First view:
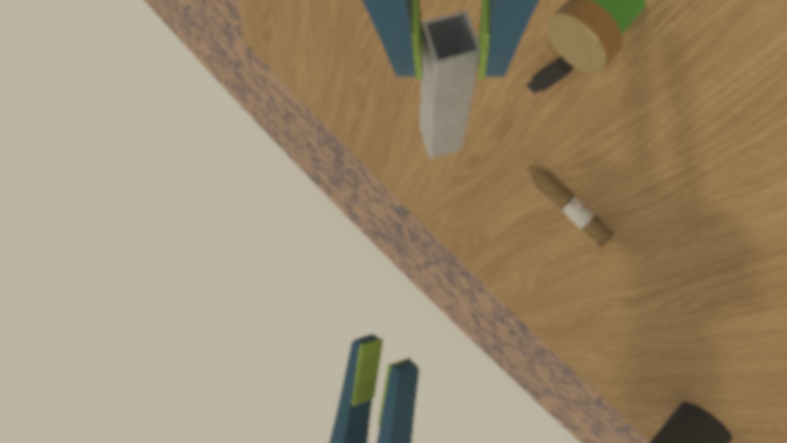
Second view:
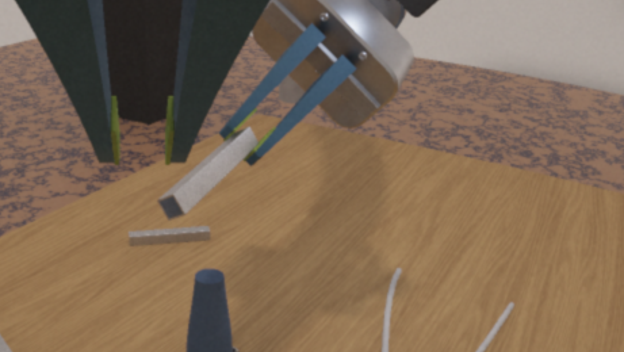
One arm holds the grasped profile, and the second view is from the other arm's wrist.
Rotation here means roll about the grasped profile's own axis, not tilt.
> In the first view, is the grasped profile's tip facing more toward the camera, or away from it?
away
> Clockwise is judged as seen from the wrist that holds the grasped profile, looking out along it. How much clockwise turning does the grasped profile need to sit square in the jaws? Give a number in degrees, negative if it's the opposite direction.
+17
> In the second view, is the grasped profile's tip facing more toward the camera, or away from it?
toward
